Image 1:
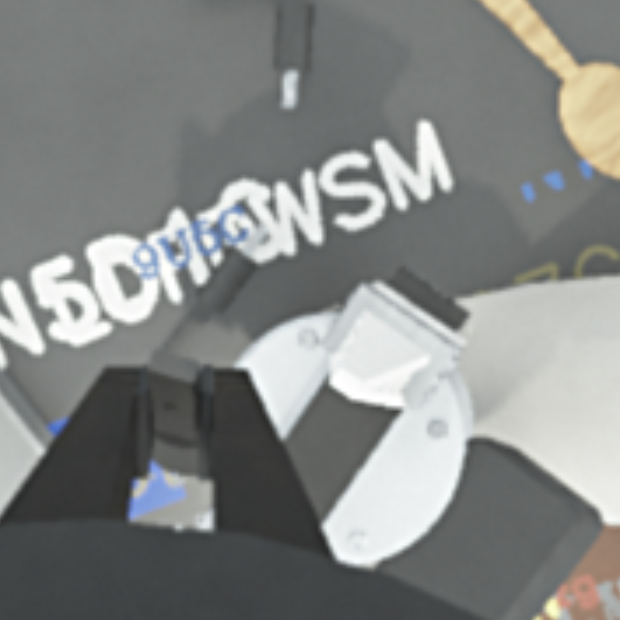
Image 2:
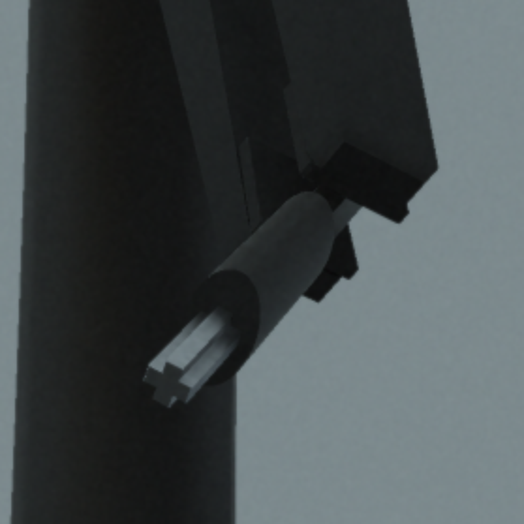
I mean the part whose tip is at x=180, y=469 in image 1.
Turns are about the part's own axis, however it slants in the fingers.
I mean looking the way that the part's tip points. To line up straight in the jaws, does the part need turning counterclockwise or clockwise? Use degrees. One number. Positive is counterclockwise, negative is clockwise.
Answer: 17
